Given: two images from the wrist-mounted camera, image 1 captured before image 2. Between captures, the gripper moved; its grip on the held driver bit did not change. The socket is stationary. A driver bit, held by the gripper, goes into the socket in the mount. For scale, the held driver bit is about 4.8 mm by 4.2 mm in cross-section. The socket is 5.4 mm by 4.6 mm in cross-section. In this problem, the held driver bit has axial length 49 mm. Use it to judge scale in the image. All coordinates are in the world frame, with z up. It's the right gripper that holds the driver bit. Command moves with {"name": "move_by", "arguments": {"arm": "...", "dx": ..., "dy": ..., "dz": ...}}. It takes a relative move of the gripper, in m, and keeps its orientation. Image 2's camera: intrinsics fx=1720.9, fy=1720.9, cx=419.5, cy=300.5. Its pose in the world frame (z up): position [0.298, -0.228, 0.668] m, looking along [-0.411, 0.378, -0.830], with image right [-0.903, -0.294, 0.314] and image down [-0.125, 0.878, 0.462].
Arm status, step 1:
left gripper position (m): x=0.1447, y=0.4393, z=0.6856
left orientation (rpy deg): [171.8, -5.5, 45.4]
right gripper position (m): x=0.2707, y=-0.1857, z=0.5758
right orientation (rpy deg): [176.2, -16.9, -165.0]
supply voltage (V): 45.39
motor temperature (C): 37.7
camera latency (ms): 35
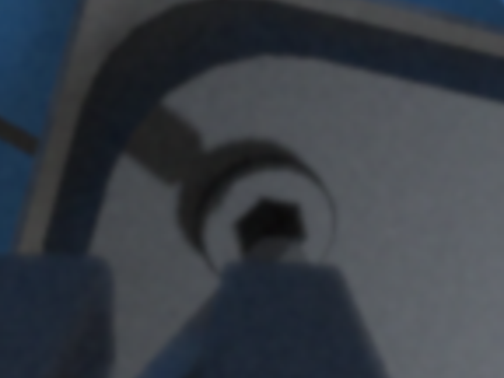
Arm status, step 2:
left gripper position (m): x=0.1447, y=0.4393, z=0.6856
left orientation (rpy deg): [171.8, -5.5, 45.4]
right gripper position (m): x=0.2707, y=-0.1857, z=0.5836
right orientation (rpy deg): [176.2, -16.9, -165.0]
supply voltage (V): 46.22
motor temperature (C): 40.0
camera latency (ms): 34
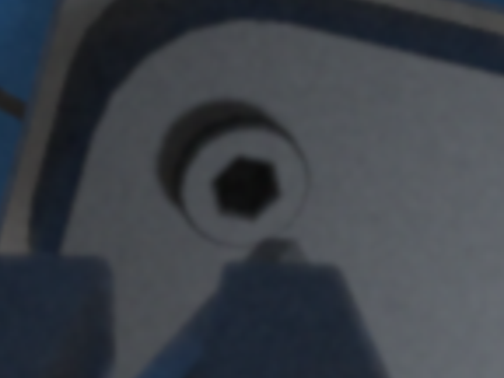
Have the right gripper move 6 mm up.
{"name": "move_by", "arguments": {"arm": "right", "dx": 0.0000, "dy": 0.0000, "dz": 0.0060}}

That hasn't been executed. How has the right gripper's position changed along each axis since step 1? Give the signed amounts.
x=0.0000, y=0.0000, z=0.0078

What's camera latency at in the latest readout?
34 ms

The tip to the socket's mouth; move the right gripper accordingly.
{"name": "move_by", "arguments": {"arm": "right", "dx": -0.0001, "dy": -0.0007, "dz": -0.0121}}
